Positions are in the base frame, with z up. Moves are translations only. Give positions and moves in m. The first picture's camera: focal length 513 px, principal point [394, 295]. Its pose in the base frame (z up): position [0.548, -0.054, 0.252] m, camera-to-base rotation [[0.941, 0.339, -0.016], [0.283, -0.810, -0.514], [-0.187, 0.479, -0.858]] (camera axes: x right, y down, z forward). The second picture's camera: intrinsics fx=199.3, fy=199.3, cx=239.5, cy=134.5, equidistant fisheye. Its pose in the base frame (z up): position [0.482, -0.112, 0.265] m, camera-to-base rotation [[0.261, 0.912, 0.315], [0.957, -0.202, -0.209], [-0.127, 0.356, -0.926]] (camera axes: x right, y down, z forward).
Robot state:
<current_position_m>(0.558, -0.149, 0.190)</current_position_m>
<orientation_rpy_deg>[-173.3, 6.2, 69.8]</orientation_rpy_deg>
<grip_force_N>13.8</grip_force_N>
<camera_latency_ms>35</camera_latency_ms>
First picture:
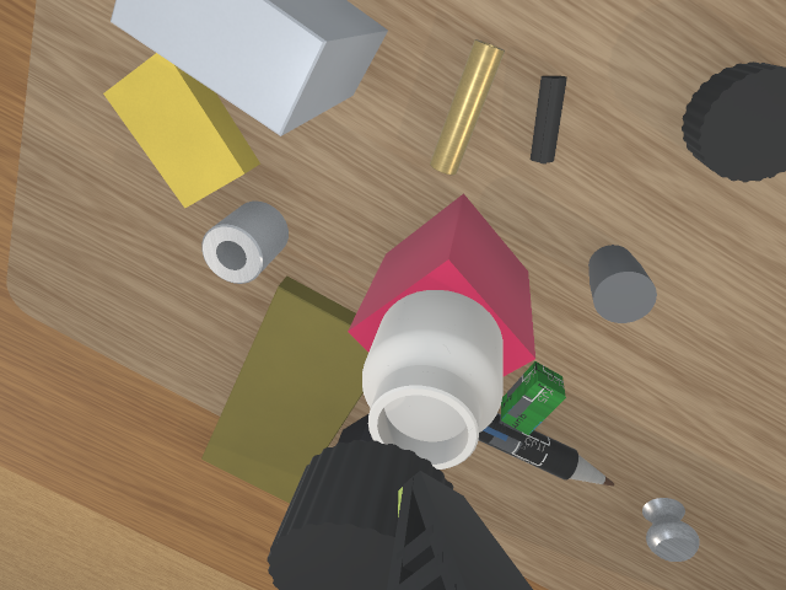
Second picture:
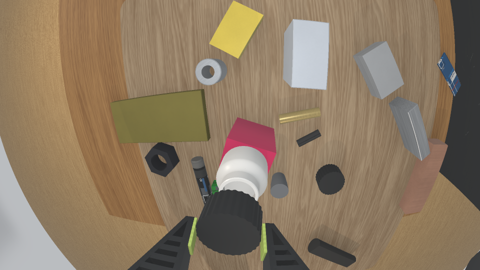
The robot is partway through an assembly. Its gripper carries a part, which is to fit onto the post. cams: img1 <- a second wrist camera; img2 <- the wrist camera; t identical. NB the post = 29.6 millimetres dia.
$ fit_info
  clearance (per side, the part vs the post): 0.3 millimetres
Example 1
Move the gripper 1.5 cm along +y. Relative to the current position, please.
(0.000, 0.015, 0.000)
